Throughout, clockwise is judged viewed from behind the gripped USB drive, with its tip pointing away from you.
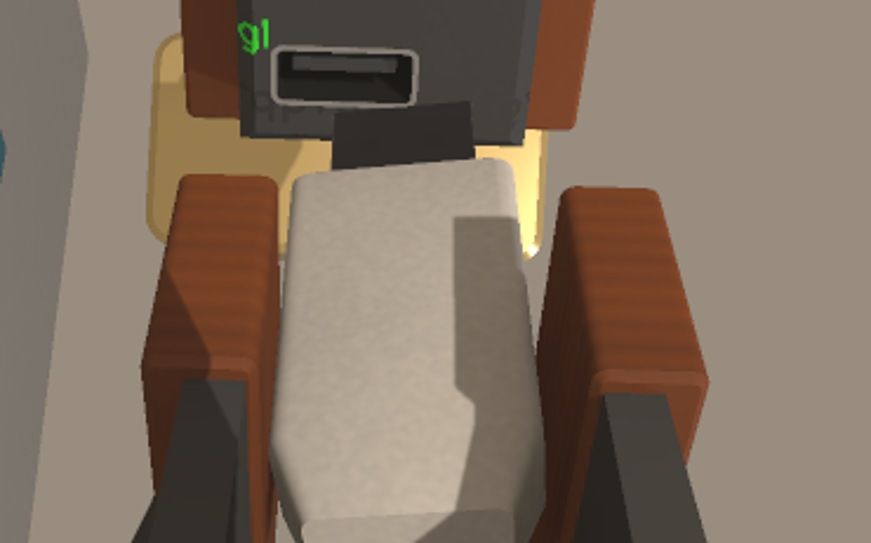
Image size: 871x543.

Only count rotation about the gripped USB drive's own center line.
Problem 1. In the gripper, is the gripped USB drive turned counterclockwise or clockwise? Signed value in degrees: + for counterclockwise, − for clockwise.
8.1
